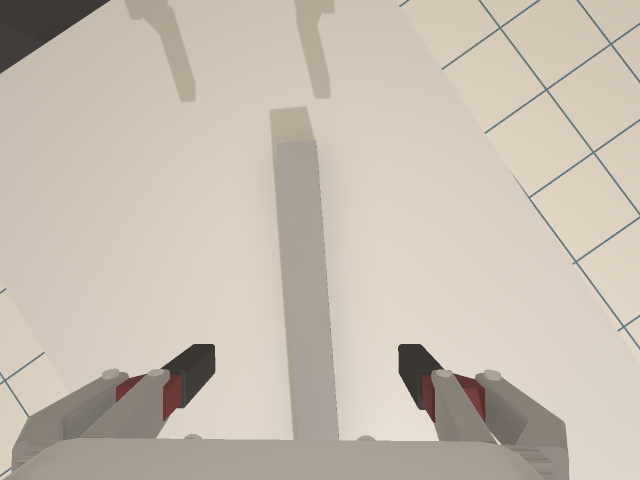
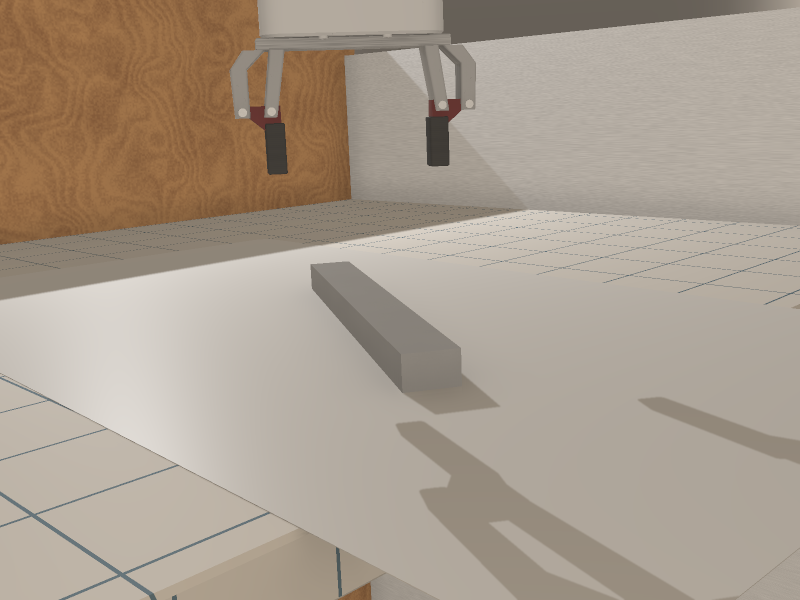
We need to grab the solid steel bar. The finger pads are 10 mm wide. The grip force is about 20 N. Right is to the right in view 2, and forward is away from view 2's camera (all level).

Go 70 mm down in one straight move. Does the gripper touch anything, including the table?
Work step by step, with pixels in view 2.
Path of the gripper's tip: (359, 169) to (365, 292)
Height above the table: 91 mm to 21 mm
Nothing is in the way.
Answer: No
